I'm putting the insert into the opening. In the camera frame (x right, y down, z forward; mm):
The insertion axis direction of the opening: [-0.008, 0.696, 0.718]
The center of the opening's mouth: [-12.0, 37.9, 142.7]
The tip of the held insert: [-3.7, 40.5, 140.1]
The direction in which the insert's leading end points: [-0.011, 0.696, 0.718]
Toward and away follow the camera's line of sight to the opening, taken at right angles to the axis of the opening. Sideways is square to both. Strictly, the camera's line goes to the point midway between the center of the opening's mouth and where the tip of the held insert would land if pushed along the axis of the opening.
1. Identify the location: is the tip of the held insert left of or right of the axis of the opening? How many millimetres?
right, 8.0 mm
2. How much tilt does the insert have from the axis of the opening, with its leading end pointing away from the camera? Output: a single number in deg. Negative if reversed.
0.0
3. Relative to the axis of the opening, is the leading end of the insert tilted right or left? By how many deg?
left, 0.2 deg
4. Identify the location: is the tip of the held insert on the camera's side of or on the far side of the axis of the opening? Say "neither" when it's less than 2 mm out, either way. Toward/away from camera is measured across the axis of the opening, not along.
camera's side
